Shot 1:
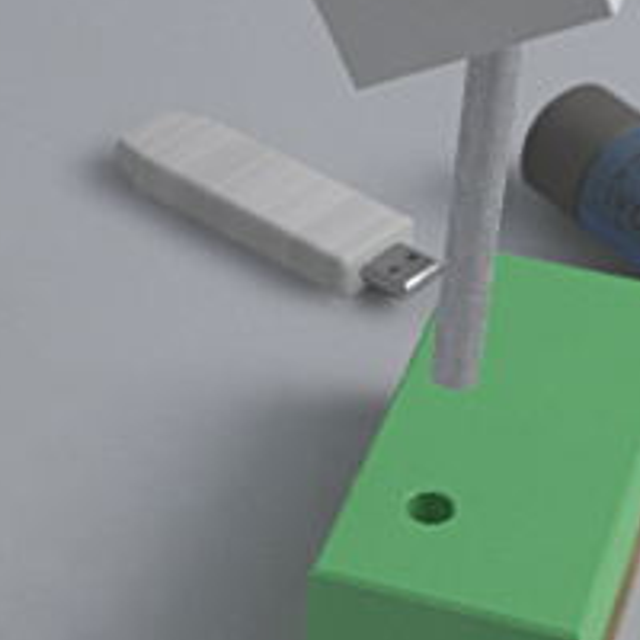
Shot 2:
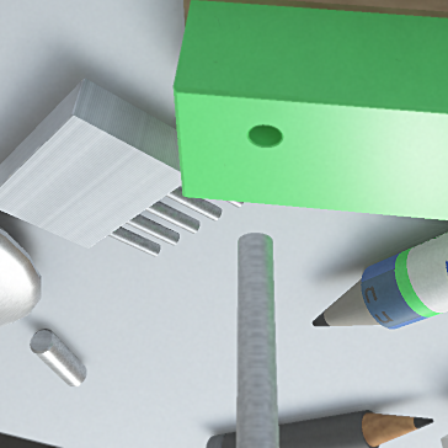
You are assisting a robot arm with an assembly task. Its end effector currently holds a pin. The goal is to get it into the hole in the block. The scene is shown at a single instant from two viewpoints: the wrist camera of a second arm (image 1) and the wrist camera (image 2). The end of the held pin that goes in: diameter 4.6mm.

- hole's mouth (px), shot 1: [429, 506]
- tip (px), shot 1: [454, 376]
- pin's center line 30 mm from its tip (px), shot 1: [490, 89]
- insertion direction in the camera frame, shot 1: [0.02, 0.75, 0.67]
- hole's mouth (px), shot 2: [265, 136]
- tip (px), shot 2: [255, 241]
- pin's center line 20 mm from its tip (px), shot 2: [257, 396]
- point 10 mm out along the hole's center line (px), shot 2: [259, 193]
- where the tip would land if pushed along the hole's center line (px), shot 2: [264, 140]
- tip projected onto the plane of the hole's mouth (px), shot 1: [439, 509]

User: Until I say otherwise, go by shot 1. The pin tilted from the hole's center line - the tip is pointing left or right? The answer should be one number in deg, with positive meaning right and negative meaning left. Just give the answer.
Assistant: -1

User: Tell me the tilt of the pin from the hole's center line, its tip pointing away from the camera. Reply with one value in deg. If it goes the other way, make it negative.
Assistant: -5
